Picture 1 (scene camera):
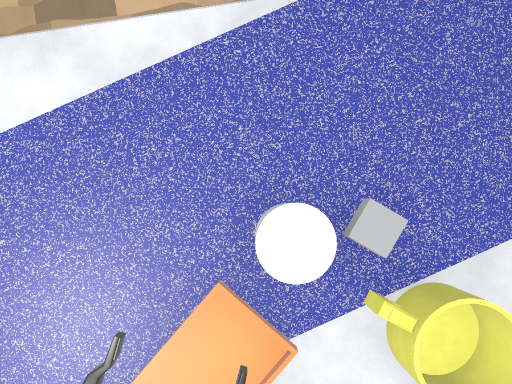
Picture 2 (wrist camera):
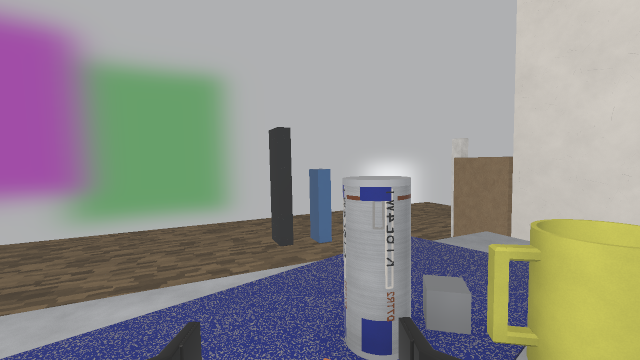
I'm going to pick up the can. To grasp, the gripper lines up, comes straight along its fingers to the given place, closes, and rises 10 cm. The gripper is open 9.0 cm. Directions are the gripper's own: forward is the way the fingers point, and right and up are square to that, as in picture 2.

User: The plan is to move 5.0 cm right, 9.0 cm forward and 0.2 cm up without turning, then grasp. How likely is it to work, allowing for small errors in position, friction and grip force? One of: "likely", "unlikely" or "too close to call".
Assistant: too close to call

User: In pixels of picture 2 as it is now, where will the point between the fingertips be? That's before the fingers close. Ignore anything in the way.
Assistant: (372, 263)

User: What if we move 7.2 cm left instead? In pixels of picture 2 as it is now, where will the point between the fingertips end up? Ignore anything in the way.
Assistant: (142, 343)

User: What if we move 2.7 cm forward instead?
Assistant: (303, 309)
